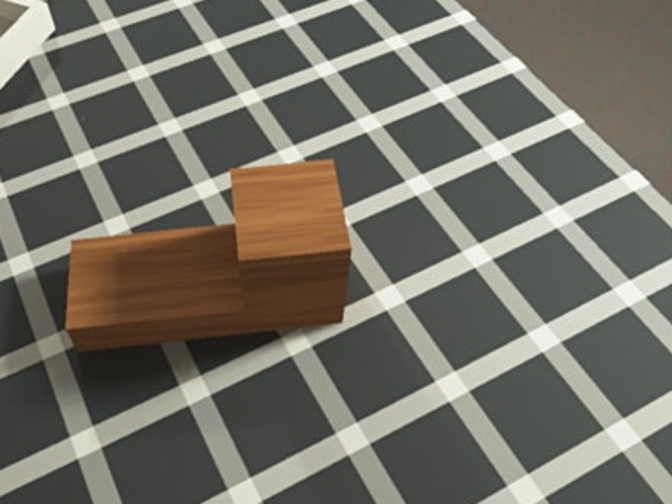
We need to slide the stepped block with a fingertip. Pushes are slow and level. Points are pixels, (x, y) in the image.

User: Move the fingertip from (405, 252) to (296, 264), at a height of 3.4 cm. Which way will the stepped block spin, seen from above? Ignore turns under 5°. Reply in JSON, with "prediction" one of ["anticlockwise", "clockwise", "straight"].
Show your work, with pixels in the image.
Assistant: In the image, it goes mostly left.
The center of mass is at (237, 263). Projected to the push's height, it's at (234, 234).
The push's line passes below the center of mass.
Pushing left, below the center of mass, turns it clockwise.
Answer: {"prediction": "clockwise"}
